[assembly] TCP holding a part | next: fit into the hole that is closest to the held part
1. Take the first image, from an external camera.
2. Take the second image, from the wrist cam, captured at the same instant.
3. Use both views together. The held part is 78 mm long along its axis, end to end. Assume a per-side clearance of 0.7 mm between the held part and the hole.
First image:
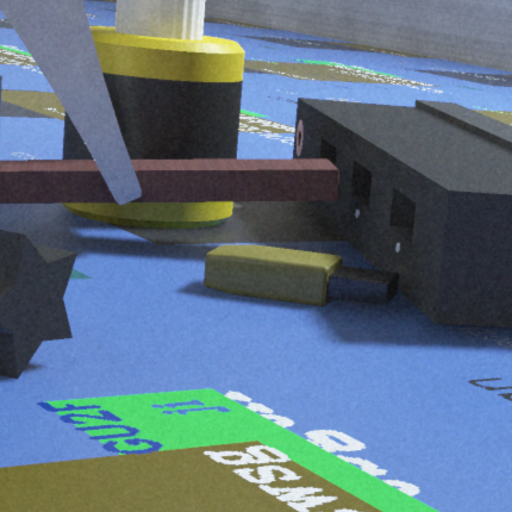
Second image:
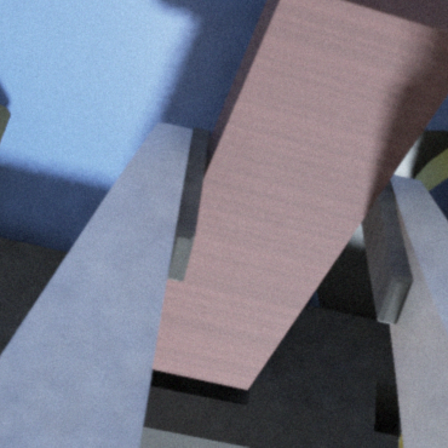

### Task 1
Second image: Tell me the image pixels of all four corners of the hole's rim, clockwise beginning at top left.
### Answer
x=133, y=330, x=254, y=356, x=247, y=405, x=121, y=380
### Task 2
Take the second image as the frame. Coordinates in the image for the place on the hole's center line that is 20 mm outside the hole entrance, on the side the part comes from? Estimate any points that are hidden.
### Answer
x=213, y=317
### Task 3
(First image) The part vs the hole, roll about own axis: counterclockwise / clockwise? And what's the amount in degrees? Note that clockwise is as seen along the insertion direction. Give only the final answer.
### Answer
Counterclockwise, 1°
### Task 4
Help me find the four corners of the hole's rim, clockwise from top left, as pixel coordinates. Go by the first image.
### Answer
x=353, y=159, x=372, y=172, x=368, y=209, x=350, y=194
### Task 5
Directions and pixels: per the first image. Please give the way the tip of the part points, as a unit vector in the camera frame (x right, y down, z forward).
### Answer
[0.98, -0.02, 0.22]
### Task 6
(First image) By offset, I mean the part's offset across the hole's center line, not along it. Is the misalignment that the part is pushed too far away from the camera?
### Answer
No
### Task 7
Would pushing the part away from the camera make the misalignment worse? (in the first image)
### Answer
No
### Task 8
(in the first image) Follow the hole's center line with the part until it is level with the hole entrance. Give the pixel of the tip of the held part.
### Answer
x=362, y=181
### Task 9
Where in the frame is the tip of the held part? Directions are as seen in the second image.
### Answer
x=190, y=355
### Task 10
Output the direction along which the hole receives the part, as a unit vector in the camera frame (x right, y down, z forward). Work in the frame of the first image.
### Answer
[0.96, 0.05, 0.29]
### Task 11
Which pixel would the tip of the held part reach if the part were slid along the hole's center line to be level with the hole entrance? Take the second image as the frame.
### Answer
x=183, y=371
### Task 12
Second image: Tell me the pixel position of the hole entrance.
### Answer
x=189, y=367
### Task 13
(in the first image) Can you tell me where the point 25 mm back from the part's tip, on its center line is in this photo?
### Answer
x=222, y=179
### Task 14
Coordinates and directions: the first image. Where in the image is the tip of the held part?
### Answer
x=333, y=179
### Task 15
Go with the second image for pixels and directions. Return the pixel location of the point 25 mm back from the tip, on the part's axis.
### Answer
x=234, y=274
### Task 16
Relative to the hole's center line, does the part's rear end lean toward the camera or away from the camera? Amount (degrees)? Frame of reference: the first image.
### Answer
Away, 4°
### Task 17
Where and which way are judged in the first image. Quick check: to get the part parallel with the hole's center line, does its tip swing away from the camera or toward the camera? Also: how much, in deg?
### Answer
Away, 4°
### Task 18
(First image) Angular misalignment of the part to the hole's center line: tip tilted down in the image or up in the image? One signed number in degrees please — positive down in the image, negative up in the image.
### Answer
-4
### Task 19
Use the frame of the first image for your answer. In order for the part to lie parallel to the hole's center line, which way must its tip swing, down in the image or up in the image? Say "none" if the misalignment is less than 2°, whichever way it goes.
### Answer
Down
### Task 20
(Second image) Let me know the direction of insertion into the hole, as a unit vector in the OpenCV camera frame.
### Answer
[-0.26, 0.61, 0.75]
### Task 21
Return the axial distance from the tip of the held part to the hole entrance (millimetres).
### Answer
7 mm
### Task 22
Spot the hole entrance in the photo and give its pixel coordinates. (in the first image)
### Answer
x=361, y=184
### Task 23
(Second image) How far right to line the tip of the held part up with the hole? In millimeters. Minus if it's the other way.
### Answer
+1
